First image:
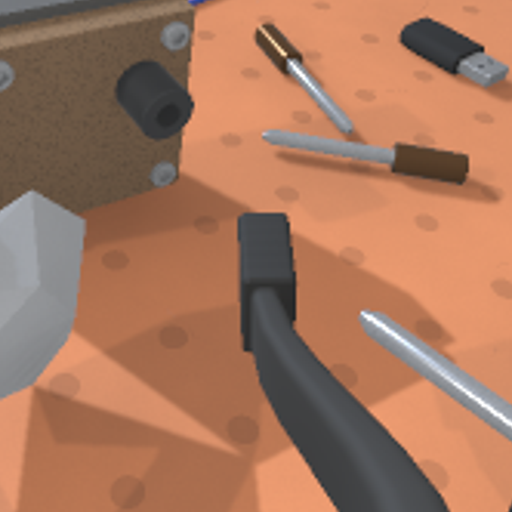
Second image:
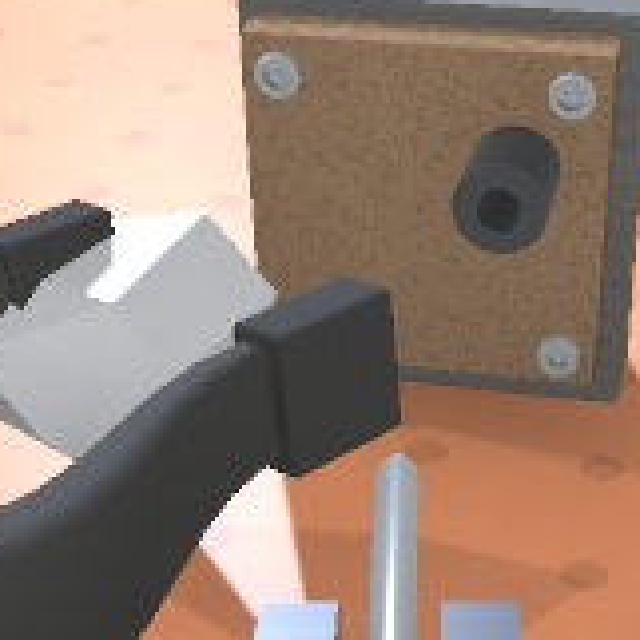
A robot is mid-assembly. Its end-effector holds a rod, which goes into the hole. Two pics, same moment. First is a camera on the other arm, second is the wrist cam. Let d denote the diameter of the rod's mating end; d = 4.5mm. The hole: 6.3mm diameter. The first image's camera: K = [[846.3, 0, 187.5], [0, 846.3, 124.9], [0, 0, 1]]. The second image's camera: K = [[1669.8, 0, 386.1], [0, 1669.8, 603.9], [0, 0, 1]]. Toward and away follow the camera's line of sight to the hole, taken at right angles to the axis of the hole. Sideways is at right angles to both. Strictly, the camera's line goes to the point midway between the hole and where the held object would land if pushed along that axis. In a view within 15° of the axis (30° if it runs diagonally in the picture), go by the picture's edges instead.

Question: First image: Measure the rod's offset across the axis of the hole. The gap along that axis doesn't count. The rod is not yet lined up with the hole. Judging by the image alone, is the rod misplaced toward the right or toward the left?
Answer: Toward the right
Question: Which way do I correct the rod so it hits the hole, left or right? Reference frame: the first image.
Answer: left
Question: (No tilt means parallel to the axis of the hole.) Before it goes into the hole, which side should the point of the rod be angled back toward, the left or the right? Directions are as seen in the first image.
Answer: It should be angled back toward the right.
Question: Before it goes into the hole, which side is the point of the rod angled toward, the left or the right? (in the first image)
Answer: It's angled toward the left.
